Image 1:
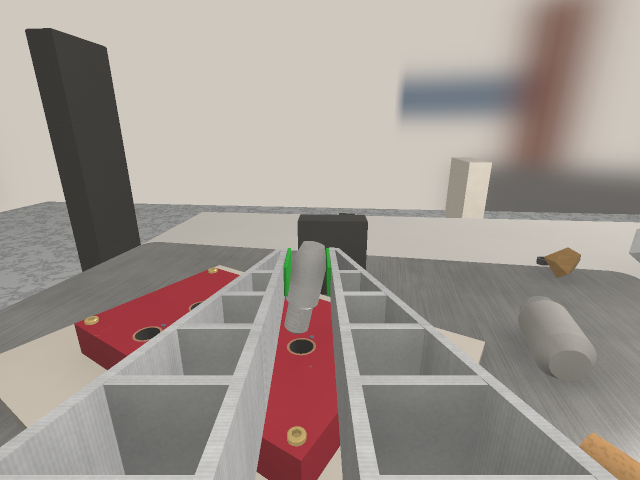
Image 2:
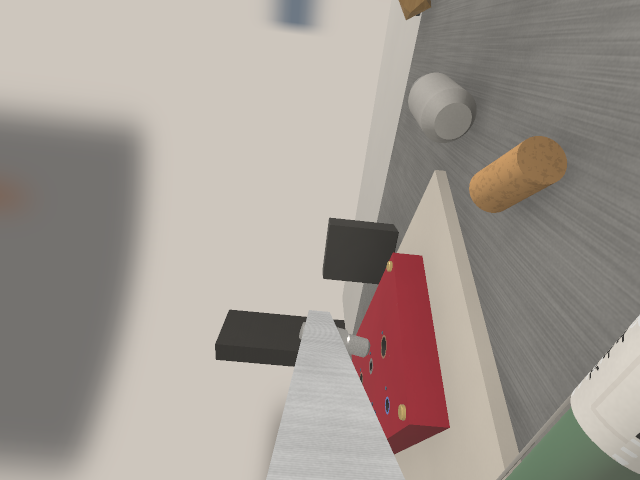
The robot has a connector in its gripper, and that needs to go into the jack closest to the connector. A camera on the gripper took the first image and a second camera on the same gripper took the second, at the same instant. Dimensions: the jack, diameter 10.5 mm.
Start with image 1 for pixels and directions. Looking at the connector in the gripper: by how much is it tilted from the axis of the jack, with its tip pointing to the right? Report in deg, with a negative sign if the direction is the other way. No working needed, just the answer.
-11.8
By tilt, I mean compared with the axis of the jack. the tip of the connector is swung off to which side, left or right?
left
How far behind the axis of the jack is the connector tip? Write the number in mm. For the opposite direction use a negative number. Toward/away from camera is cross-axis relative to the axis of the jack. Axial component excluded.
0.2
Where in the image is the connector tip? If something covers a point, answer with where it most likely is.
x=295, y=329
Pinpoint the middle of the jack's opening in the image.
x=301, y=346
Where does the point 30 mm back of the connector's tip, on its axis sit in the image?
x=309, y=263
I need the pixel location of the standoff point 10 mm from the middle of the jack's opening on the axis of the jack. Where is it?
x=301, y=325
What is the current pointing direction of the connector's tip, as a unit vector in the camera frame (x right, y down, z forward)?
[-0.21, 0.93, 0.31]
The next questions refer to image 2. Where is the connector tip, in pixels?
x=367, y=348
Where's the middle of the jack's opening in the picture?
x=383, y=346
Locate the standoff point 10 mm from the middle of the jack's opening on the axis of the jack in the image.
x=365, y=345
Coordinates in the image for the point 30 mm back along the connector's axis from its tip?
x=315, y=334
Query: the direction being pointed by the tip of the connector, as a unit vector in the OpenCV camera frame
[0.95, 0.29, 0.10]
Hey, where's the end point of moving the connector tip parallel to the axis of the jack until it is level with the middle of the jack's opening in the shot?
x=382, y=350
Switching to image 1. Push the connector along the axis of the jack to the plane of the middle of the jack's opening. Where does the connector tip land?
x=295, y=346
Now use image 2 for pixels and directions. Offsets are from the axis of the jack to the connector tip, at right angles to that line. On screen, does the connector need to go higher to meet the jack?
Yes
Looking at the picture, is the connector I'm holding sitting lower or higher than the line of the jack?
lower
